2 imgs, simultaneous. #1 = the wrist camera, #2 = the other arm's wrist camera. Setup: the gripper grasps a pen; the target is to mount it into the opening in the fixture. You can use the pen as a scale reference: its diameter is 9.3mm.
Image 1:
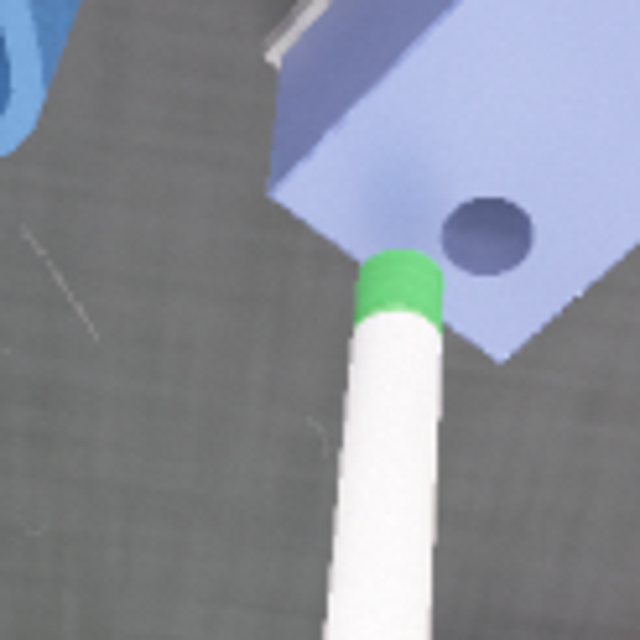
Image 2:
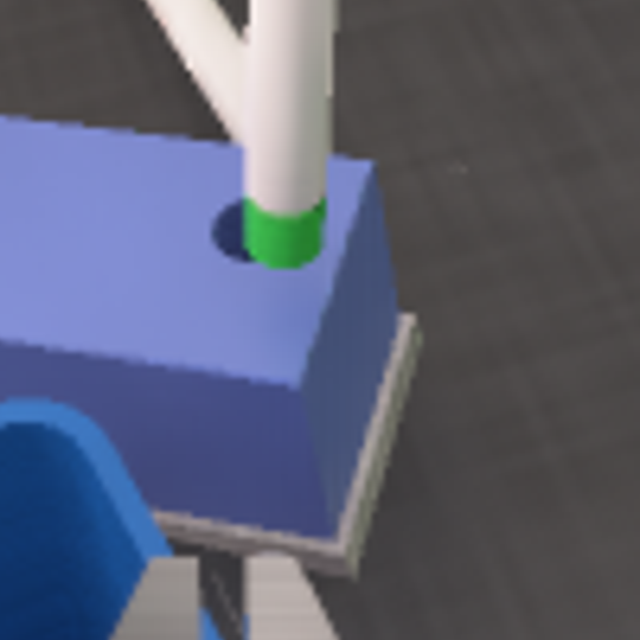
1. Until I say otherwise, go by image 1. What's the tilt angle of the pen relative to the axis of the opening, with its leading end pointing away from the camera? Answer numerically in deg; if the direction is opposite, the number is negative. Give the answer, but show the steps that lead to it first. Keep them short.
If it were straight, the pen would be seen about 34° from end-on
It's seen about 43° from end-on
Its back end leans 43 - 34 = 9° away from the camera, so its leading end points toward the camera
Answer: -9
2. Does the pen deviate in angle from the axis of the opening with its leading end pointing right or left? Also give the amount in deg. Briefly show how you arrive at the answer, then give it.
Leading end at (401, 274)
30 mm back along its center line: (387, 486)
If it were straight, that would be at (404, 452)
The difference has a component of 20.1 px left
At about 10.47 px/mm, that's 20.1 / 10.47 = 1.9 mm
Its back end leans asin(1.9 / 30) = 4° that way, so its leading end points right
Answer: Right, 4°
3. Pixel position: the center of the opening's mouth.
(487, 237)
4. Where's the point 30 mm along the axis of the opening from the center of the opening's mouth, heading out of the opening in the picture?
(502, 405)
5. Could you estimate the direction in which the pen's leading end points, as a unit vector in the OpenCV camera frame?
[0.05, -0.74, 0.67]
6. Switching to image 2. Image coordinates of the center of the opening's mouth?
(253, 228)
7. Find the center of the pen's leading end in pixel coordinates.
(284, 245)
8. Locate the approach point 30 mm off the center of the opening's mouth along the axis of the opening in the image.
(214, 58)
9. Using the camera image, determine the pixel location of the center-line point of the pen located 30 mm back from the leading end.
(290, 64)
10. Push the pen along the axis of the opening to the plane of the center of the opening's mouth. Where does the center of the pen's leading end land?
(291, 278)
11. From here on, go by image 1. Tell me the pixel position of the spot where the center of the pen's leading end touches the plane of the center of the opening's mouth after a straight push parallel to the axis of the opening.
(400, 242)
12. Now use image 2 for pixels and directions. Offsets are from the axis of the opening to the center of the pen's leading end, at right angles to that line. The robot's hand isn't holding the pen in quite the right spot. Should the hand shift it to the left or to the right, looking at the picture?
It should shift it to the left.
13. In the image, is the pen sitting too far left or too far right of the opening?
Right
